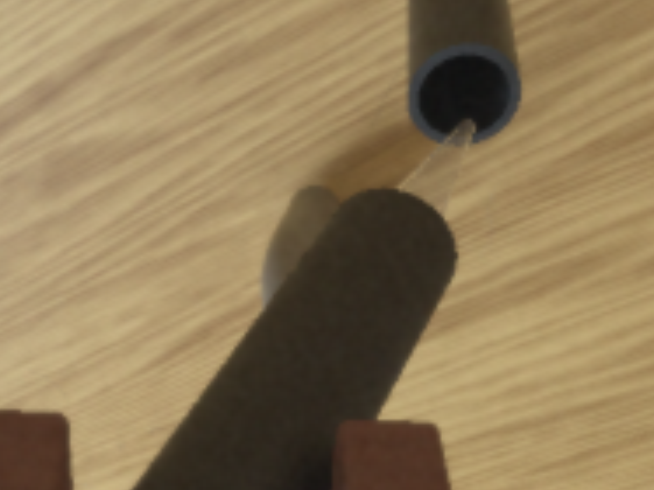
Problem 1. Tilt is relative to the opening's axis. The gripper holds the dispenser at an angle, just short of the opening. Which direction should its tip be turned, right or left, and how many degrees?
Left, 17 degrees
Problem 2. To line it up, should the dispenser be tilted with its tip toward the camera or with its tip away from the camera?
Tilt it 7° with its tip toward the camera.
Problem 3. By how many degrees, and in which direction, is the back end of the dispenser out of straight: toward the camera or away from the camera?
7°, toward the camera
